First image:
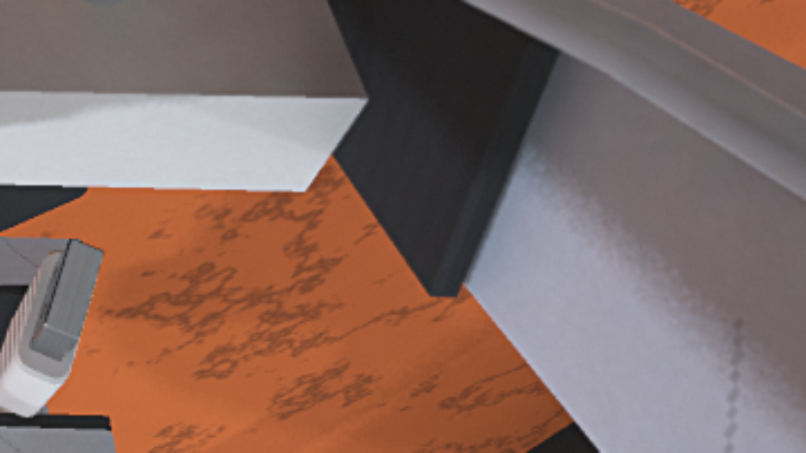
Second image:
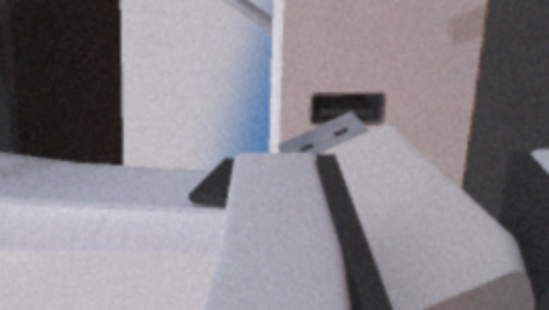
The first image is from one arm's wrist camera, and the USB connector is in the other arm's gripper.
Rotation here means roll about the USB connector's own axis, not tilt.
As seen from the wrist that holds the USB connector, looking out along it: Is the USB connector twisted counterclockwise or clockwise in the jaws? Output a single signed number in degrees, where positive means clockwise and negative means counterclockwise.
-22.0

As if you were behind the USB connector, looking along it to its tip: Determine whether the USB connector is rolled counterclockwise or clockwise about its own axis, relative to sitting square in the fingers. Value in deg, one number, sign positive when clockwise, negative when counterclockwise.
-22.0

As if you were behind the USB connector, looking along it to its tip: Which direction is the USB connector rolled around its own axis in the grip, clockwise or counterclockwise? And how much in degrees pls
22.0° counterclockwise

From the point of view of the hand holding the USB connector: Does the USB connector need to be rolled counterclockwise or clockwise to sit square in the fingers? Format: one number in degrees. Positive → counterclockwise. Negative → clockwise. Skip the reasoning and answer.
-22.0
